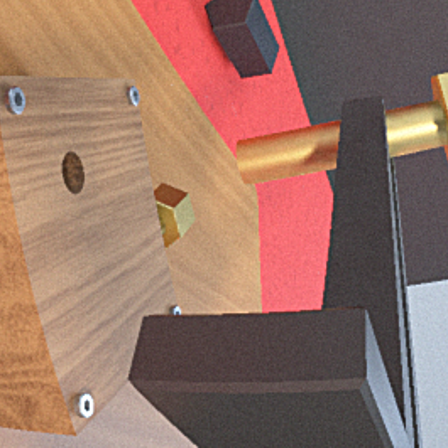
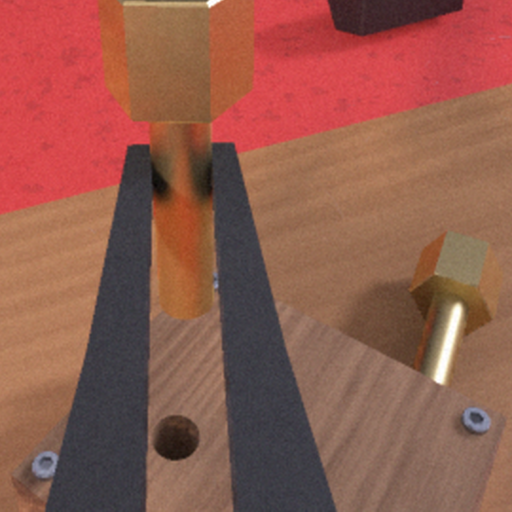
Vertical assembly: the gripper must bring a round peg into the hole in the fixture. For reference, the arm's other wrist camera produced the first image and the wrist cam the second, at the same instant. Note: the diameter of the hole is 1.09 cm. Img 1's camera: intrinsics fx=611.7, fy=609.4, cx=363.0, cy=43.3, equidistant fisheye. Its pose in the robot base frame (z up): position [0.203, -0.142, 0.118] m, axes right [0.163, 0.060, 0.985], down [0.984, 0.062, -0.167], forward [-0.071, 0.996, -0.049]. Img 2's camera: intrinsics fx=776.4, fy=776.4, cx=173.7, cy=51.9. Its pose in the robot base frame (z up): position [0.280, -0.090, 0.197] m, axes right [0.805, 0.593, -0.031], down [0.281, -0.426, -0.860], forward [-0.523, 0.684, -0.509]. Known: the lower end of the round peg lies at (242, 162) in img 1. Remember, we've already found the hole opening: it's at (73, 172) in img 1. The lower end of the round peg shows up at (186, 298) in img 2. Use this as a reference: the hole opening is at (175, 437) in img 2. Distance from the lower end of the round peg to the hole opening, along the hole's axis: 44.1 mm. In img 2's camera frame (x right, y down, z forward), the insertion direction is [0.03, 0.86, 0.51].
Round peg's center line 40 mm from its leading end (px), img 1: (413, 128)
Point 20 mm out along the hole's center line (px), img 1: (143, 164)
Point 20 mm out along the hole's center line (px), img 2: (172, 379)
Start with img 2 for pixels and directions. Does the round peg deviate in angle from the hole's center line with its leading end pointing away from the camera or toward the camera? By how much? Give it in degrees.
Toward, 4°
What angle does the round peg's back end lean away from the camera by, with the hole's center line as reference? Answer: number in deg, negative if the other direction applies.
4
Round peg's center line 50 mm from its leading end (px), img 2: (177, 72)
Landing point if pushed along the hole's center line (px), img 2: (191, 436)
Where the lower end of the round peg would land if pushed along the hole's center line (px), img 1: (79, 182)
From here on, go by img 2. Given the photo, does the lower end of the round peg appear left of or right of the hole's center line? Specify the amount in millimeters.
Right, 3 mm
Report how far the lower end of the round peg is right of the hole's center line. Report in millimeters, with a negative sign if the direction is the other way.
3
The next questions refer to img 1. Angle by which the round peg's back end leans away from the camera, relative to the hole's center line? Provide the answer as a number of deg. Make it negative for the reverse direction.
3
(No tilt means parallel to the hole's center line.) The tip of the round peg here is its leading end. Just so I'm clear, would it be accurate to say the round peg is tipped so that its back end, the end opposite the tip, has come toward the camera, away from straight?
No
